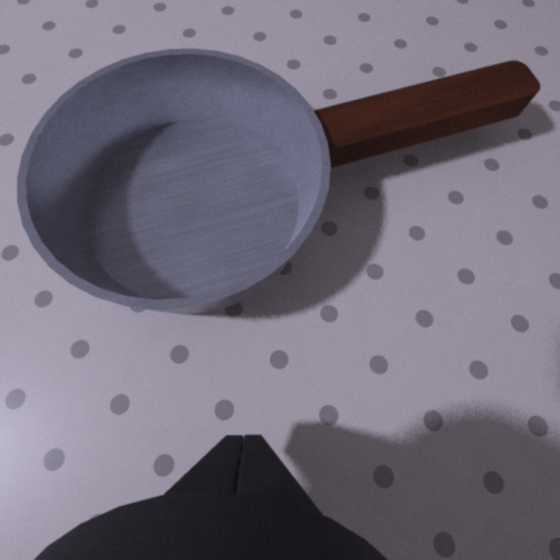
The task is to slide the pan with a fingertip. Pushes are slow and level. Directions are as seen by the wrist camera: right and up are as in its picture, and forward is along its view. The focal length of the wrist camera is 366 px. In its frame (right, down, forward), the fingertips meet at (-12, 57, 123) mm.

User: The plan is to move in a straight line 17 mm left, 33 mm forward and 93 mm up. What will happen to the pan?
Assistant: It slides along with almost no turn.
